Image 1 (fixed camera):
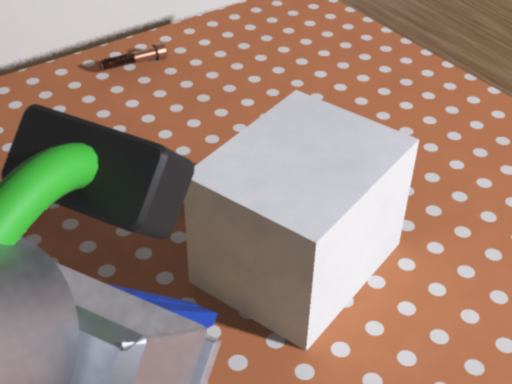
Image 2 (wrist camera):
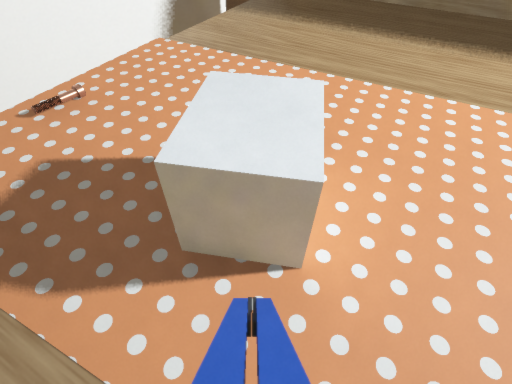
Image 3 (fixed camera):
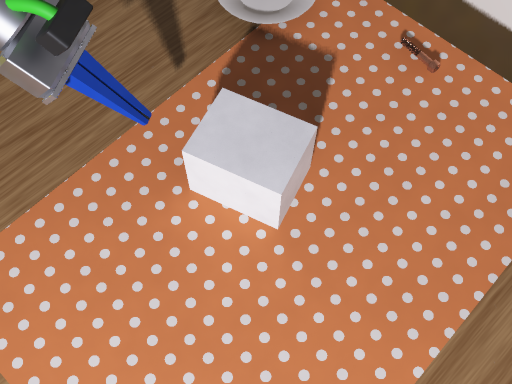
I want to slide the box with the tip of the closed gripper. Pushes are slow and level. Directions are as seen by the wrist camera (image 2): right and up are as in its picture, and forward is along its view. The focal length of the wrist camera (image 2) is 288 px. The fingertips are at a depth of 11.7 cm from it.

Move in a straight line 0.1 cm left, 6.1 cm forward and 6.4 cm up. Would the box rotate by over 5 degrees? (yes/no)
no

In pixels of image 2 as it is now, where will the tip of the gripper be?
(251, 161)

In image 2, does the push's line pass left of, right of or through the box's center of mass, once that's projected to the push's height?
Through it
